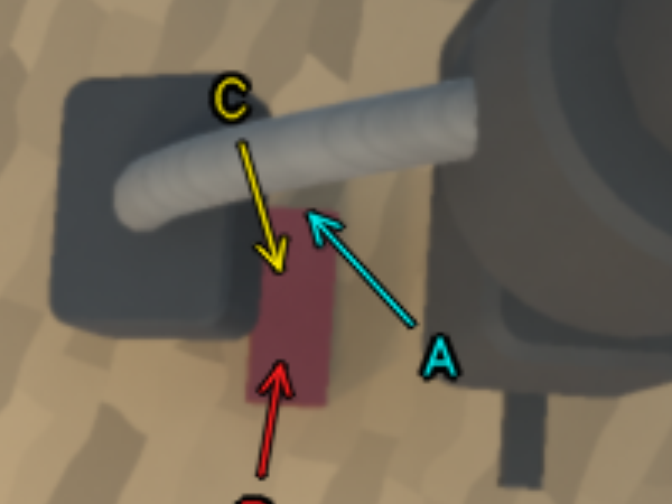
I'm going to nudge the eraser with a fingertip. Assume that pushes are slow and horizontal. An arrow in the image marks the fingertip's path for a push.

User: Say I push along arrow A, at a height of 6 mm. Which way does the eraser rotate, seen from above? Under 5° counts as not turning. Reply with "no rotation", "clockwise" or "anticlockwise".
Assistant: anticlockwise
